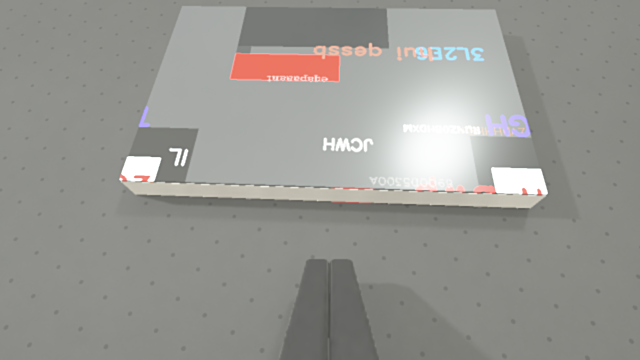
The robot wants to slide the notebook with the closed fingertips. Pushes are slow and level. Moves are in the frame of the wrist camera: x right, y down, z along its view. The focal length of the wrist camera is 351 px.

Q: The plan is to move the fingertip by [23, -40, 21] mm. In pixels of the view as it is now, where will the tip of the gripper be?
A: [390, 150]

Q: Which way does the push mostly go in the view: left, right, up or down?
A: up

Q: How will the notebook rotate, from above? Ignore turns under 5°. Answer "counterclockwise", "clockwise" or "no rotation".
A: counterclockwise
